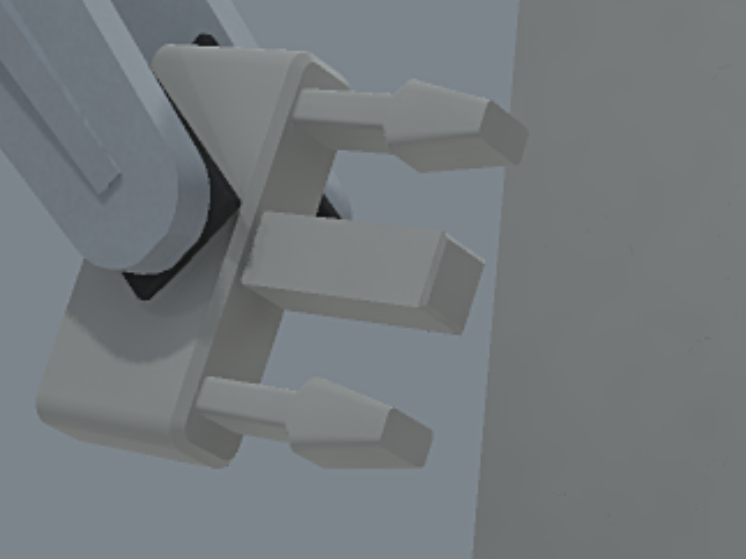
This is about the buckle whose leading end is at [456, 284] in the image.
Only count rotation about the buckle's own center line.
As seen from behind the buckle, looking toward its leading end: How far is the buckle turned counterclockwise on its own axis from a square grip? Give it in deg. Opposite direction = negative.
15

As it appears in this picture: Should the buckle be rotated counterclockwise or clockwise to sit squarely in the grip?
Counterclockwise

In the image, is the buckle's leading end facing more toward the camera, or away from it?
Toward
